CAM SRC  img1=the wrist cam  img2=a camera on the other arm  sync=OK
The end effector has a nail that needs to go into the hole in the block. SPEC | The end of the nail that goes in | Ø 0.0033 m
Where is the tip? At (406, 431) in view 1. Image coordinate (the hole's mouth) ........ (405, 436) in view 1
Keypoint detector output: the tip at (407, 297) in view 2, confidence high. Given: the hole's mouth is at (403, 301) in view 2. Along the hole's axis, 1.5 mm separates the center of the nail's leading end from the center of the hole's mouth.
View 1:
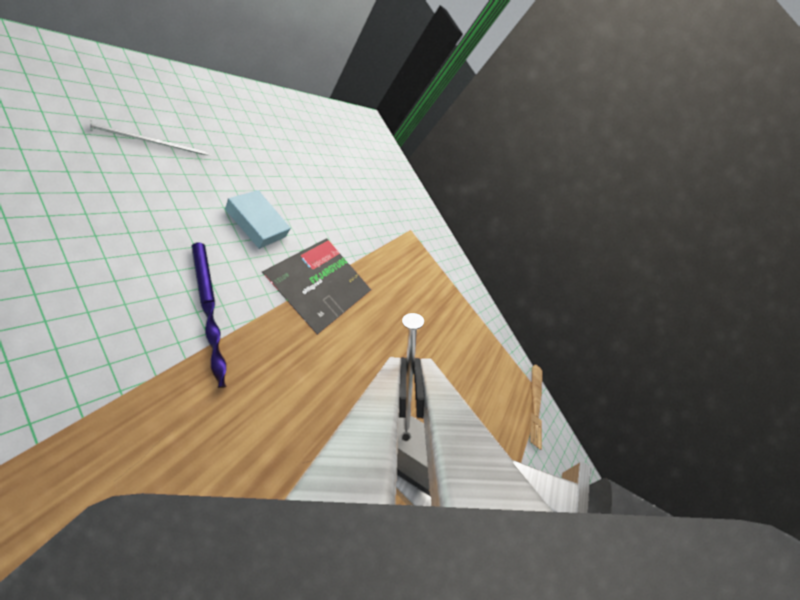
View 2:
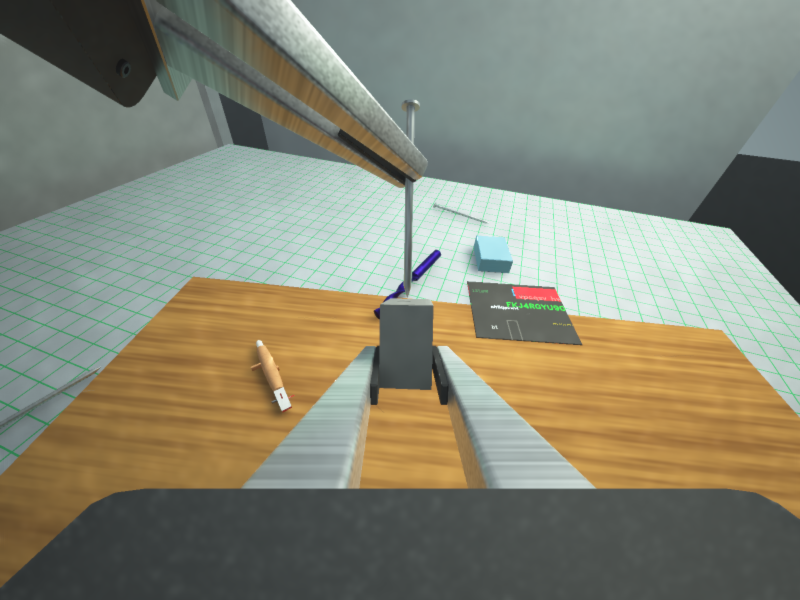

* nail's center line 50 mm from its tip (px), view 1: (410, 368)
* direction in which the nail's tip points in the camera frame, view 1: [-0.01, 0.78, 0.62]
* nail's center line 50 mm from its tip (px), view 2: (409, 173)
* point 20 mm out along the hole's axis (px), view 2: (404, 252)
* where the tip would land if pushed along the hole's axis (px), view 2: (407, 301)
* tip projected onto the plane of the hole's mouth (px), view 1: (406, 433)

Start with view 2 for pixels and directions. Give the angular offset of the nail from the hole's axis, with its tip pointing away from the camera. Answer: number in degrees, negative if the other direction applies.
0

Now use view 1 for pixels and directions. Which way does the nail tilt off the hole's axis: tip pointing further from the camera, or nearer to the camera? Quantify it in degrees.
0°
